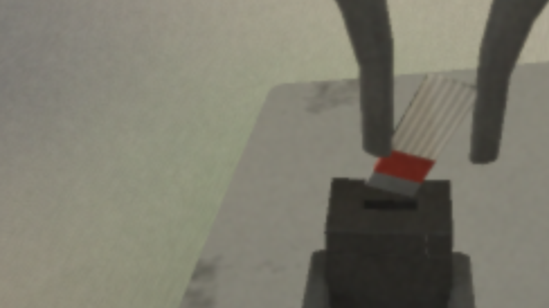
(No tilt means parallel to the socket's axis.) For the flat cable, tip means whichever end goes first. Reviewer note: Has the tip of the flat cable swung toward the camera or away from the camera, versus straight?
The tip has swung 17° away from the camera.

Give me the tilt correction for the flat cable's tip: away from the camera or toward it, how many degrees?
Toward the camera, 17°

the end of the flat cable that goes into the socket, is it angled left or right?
left

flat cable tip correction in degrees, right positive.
19

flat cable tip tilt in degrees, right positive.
-19

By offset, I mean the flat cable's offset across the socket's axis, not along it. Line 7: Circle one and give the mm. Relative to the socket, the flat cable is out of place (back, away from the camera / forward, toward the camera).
Forward, toward the camera, 2.6 mm

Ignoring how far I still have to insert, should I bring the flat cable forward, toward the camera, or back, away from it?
I should bring it back.
